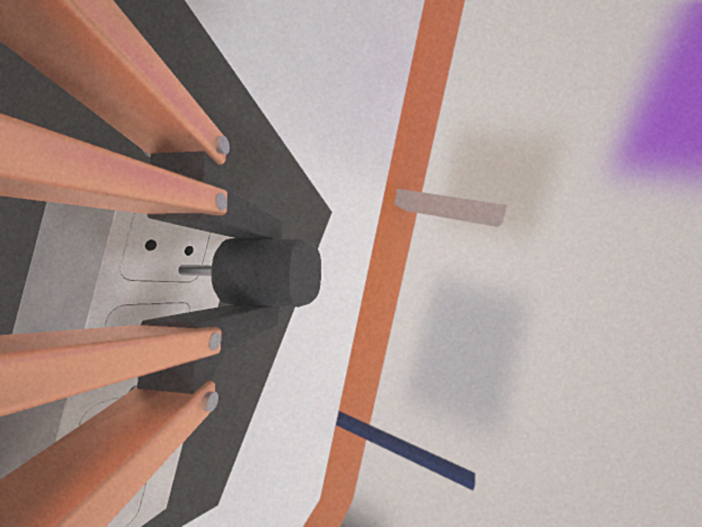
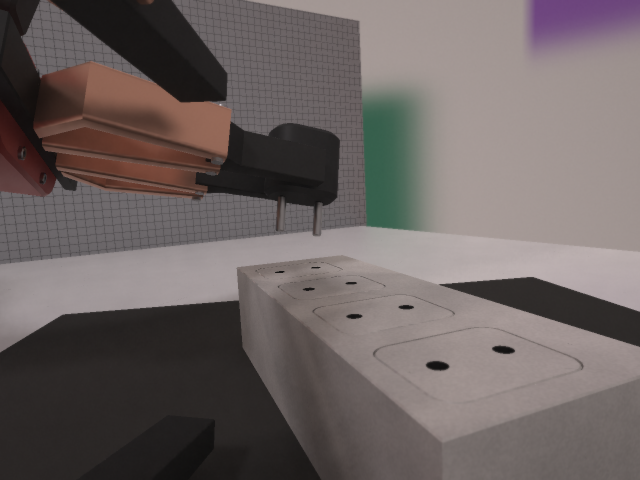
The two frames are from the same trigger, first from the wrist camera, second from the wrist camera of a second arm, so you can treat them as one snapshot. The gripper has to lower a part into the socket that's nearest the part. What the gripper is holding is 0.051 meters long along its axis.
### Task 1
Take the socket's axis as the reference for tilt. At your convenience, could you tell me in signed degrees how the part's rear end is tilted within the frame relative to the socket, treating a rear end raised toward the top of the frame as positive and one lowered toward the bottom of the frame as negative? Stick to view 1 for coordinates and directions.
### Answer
+15°

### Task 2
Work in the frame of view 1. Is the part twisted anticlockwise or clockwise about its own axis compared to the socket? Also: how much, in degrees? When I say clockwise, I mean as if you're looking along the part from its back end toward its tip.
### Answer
1° anticlockwise

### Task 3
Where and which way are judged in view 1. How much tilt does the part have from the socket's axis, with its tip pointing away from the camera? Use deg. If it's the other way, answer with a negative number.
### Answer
-9

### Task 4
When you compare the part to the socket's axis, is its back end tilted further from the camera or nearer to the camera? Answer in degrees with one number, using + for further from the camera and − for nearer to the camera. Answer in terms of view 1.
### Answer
9
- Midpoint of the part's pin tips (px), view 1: (197, 270)
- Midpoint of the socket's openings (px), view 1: (171, 248)
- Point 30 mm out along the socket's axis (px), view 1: (220, 263)
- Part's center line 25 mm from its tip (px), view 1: (251, 271)
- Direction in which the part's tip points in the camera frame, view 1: [-0.99, -0.02, 0.16]
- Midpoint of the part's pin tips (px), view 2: (298, 233)
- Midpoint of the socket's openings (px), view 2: (298, 269)
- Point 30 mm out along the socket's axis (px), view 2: (294, 210)
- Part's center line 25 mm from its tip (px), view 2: (301, 184)
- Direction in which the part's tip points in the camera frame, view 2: [-0.05, 0.99, -0.16]
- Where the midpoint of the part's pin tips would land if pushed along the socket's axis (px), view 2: (300, 271)
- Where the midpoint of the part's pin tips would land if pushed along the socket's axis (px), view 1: (166, 260)
